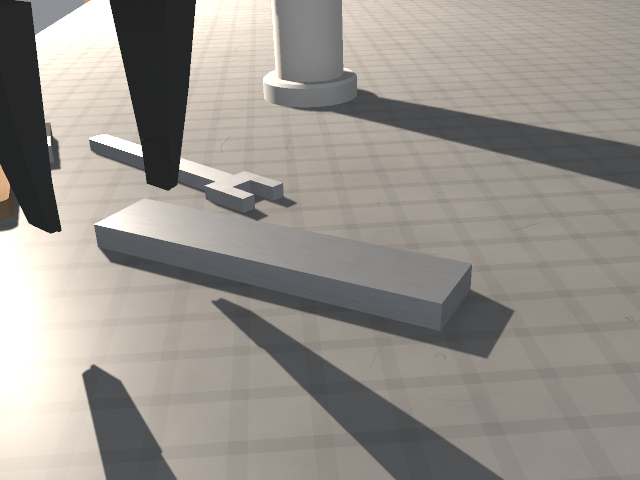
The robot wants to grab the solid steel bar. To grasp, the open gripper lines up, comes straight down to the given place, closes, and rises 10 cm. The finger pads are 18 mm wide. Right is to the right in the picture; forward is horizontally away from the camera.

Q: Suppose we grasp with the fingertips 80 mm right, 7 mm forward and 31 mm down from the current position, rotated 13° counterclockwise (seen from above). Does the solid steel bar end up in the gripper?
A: Yes.
